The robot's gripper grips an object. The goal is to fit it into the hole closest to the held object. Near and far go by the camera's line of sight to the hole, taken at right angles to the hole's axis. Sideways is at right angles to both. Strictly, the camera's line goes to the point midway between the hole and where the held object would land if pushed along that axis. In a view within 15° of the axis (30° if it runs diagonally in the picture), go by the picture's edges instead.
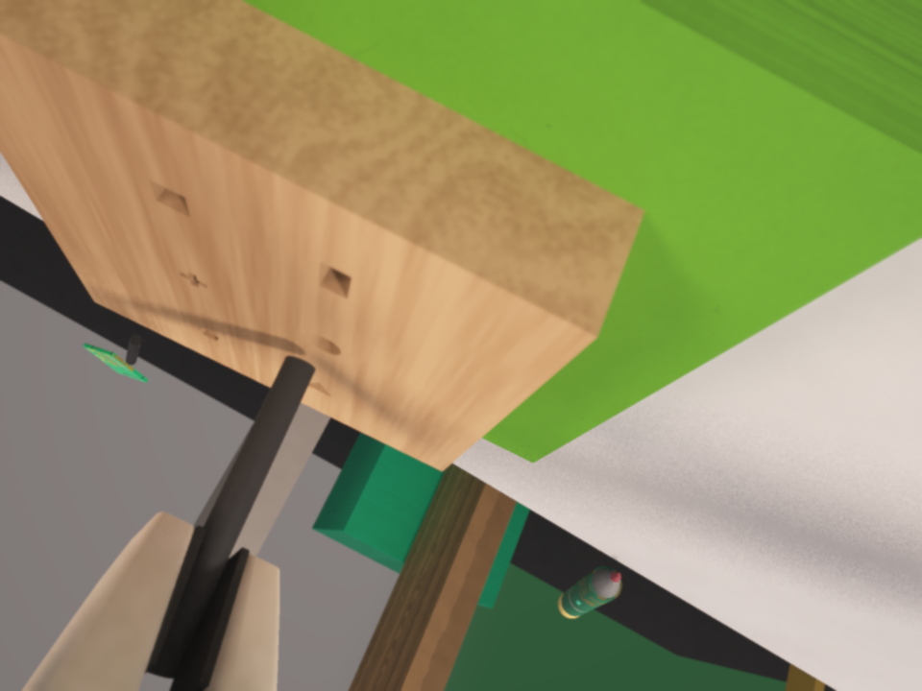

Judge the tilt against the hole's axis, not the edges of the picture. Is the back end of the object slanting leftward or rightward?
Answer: It slants rightward.

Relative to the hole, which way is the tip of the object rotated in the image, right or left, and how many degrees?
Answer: Left, 4 degrees

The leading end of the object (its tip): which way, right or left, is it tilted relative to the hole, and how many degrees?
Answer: Left, 4°

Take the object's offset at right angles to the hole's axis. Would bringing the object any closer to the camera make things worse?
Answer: No

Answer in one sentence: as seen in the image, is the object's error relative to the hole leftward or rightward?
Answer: Its error is leftward.
